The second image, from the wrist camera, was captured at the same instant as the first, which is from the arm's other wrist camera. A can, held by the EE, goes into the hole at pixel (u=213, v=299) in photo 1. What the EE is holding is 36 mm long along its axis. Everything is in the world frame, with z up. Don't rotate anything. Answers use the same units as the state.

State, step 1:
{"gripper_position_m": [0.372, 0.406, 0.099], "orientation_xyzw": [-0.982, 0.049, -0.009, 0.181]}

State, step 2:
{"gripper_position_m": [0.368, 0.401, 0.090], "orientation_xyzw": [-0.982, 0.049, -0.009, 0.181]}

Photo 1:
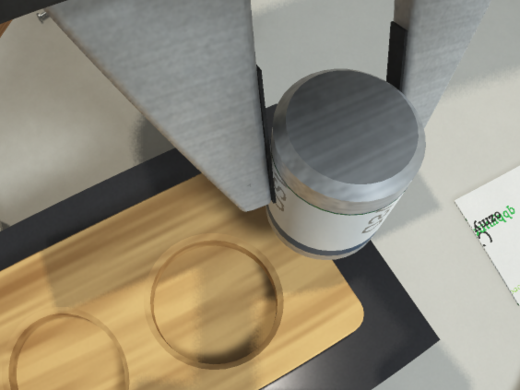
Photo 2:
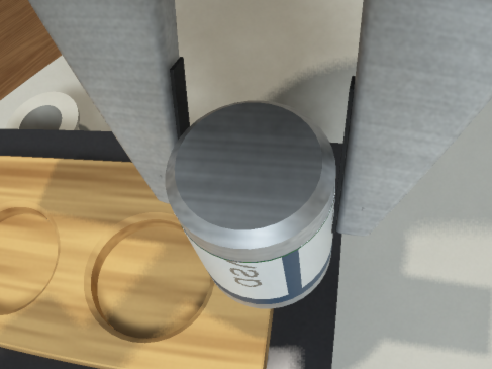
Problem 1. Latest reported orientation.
[-0.982, 0.049, -0.009, 0.181]
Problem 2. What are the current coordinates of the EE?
[0.368, 0.401, 0.090]
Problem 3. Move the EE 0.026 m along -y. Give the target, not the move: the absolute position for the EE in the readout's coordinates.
[0.368, 0.375, 0.090]
